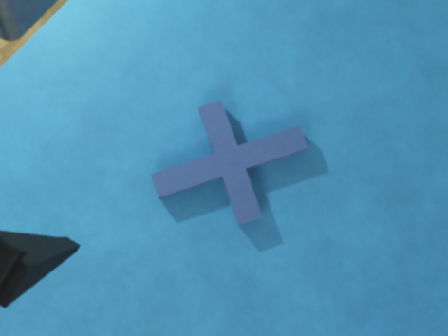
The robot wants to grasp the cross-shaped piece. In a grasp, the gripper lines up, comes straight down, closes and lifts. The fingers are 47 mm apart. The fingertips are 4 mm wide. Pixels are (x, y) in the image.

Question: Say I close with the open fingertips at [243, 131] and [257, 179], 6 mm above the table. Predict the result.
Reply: It's held firmly, and lifts cleanly.
